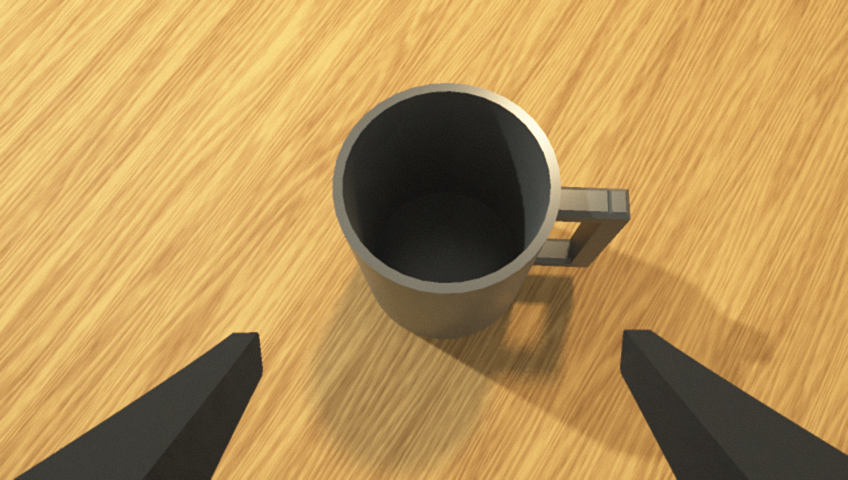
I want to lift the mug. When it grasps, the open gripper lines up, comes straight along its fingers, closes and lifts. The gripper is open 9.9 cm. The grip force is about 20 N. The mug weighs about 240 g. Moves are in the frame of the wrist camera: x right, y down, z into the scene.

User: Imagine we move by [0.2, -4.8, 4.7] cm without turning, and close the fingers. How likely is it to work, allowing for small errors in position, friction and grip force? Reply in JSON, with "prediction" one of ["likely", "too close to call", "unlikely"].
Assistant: {"prediction": "likely"}

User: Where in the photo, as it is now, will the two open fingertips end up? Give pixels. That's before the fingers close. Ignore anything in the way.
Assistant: [302, 193] and [582, 189]
